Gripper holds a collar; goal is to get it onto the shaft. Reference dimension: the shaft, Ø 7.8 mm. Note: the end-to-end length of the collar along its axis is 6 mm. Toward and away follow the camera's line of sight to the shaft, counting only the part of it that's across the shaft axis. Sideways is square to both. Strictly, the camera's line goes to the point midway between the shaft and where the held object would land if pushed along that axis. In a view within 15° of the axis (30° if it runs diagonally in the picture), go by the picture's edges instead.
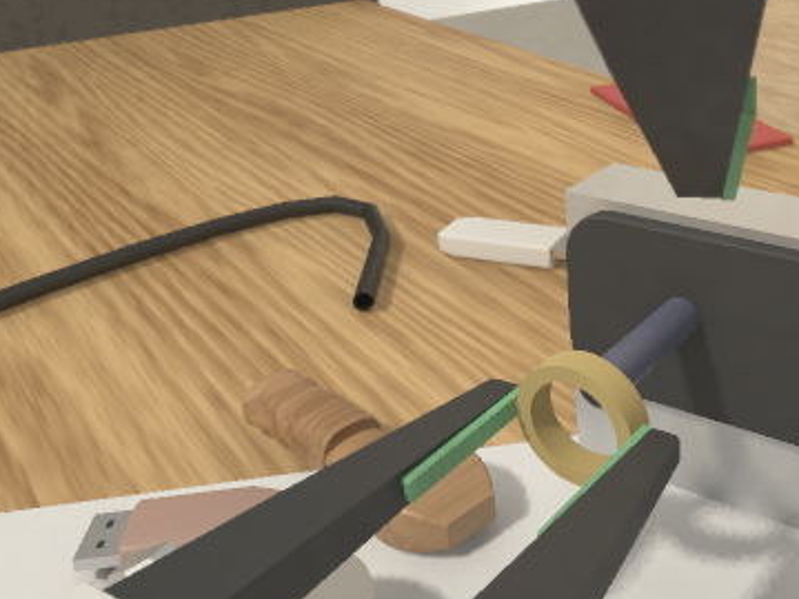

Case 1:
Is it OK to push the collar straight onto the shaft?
Yes. It's lined up and straight, so guide it straight on.
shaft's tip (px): (595, 391)
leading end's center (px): (592, 410)
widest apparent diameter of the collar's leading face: 136 px
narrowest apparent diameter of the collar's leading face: 93 px
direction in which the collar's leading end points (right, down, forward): [0.50, -0.35, 0.79]
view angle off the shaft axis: 46°
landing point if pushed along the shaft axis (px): (595, 407)
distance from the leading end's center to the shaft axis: 3 mm
